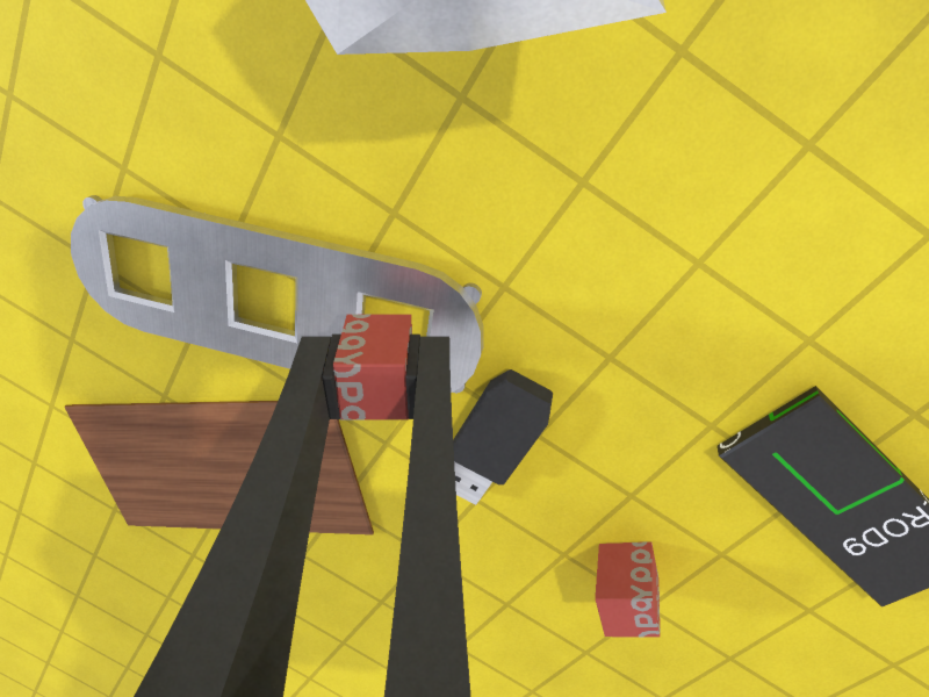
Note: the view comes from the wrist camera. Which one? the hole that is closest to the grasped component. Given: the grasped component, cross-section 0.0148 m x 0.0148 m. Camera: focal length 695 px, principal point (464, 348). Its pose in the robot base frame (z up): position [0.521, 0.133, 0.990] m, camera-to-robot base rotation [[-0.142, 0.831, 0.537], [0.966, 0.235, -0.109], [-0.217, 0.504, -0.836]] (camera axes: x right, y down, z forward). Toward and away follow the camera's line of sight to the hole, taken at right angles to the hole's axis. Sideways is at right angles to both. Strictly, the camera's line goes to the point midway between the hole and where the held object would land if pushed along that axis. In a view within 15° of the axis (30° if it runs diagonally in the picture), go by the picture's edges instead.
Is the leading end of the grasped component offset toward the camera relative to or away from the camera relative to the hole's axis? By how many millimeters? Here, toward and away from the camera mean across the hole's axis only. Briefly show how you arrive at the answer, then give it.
Leading end at (381, 340), hole at (391, 334)
Gap along the axis ≈ 9.1 mm
Pushed straight in, it lands at (393, 322)
Its miss has a component of 10.9 px toward the camera
Scale that way ≈ 3.33 px/mm
Offset = 10.9 / 3.33 = 3.3 mm
Final answer: 3.3 mm toward
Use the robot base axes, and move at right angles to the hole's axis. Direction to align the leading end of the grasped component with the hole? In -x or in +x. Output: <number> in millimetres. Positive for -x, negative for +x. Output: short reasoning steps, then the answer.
Move right ≈ 1.4 mm, along [0.38, 0.93, 0.00]
Move away from the camera ≈ 3.3 mm, along [0.93, -0.38, 0.00]
x: 1.4 × 0.38 + 3.3 × 0.93 = 3.6 mm
Final answer: -3.6
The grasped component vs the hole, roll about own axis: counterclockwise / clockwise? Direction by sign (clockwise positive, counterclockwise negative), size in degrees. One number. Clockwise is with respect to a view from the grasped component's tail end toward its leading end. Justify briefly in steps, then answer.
Across its leading end, its midline runs from (351, 340) to (411, 340)
Matched to the hole, that would run from (351, 336) to (411, 343)
So it's rolled about 8° counterclockwise
Final answer: -8
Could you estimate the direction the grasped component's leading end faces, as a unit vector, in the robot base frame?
[-0.02, -0.22, -0.98]
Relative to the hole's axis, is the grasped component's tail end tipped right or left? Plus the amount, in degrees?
12° right
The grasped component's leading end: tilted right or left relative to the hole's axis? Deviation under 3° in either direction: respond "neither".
left
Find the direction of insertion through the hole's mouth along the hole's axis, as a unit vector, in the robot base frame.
[0.00, 0.00, -1.00]
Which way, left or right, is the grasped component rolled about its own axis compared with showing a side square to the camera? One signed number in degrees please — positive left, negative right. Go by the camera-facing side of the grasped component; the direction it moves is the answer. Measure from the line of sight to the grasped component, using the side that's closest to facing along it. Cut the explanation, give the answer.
12
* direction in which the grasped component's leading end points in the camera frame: [0.00, -0.56, 0.83]
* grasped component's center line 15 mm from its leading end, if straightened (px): (359, 374)
